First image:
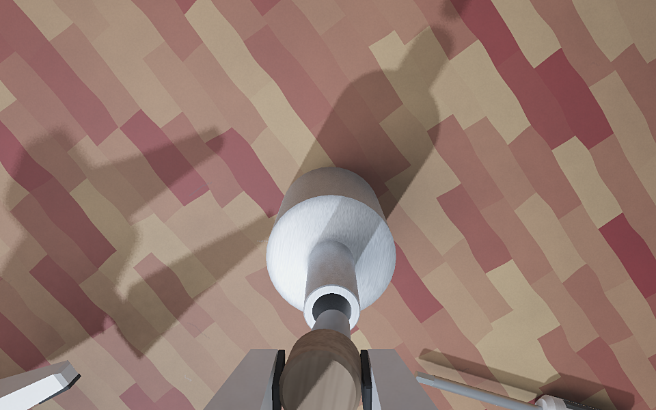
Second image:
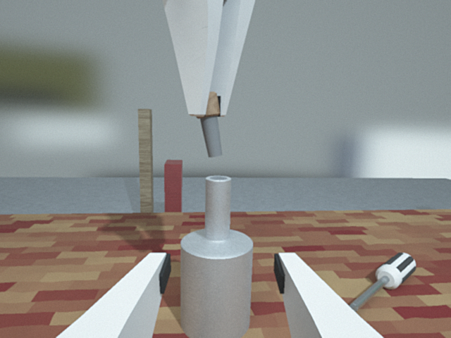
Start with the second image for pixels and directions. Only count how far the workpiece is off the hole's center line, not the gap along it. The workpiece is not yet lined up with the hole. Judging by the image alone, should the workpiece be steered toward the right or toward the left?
Toward the right
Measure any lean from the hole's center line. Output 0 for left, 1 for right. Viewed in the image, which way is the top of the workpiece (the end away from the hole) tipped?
0
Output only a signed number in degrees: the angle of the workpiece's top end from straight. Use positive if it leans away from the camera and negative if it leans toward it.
2
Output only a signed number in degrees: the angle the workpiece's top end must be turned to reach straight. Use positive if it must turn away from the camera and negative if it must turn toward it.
-2
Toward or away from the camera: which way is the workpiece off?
Away from the camera
